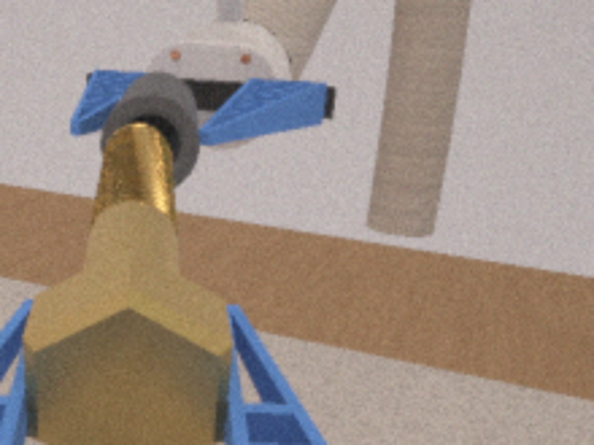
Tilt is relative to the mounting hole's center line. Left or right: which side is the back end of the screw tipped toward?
Right
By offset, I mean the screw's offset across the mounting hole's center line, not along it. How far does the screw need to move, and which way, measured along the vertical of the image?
3.0 mm toward the bottom
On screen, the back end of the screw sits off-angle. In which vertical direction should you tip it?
Up
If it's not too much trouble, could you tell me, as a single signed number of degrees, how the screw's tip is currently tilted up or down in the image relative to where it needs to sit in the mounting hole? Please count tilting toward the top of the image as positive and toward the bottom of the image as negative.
+6°
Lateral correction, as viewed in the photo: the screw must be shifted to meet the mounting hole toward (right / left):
Right
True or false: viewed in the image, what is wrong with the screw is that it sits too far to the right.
False
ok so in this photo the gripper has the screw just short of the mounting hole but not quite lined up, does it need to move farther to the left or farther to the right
farther to the right
